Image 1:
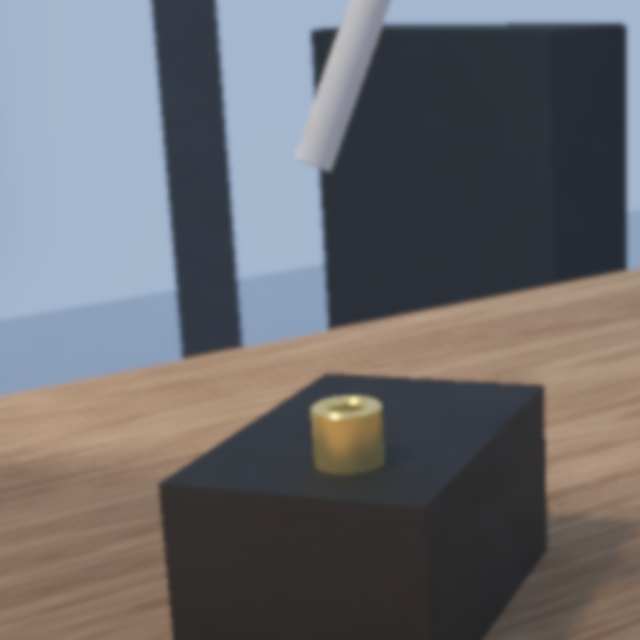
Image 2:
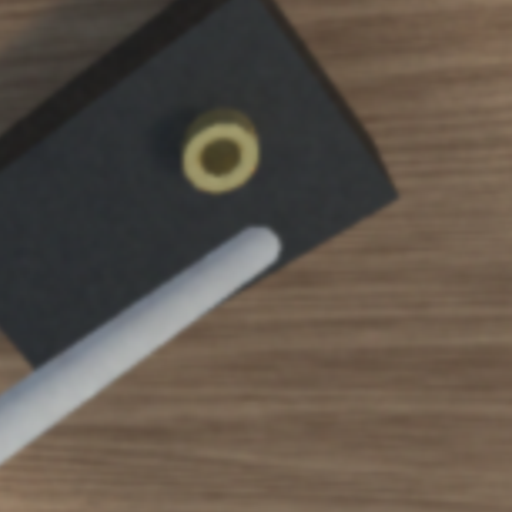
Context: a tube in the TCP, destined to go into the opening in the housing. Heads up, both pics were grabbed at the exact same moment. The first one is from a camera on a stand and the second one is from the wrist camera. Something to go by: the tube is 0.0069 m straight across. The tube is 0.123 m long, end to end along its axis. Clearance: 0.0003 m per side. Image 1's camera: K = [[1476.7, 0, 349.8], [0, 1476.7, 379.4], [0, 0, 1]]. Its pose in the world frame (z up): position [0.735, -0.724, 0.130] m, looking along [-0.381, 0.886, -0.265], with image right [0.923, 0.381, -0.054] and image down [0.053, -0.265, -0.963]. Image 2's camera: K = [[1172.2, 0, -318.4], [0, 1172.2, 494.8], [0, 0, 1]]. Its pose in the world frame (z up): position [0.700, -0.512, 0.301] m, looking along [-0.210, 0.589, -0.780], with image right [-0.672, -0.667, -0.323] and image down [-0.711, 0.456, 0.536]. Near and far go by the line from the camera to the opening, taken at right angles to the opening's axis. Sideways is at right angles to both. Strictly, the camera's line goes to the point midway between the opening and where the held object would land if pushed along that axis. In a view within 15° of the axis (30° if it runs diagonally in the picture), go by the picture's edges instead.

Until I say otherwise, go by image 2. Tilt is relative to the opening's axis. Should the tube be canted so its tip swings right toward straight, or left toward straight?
Left
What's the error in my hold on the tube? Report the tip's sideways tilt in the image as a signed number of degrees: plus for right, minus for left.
23°
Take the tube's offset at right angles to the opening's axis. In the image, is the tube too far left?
No
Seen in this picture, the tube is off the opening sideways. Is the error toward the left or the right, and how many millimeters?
Toward the right, 3.9 mm
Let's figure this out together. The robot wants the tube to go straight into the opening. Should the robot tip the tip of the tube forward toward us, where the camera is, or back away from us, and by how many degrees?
Forward toward us, 10 degrees.
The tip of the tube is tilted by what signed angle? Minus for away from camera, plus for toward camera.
-10°
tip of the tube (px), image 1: (312, 165)
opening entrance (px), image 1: (346, 405)
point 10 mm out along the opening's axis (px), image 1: (343, 354)
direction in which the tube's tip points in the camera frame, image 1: [-0.34, 0.94, 0.10]
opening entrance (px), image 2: (220, 159)
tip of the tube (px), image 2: (257, 247)
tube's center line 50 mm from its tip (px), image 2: (115, 347)
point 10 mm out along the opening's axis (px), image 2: (222, 175)
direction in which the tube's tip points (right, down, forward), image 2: [0.69, -0.41, 0.60]
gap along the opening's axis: 4.61 cm
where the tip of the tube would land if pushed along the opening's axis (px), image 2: (243, 160)
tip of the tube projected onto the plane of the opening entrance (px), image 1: (327, 409)
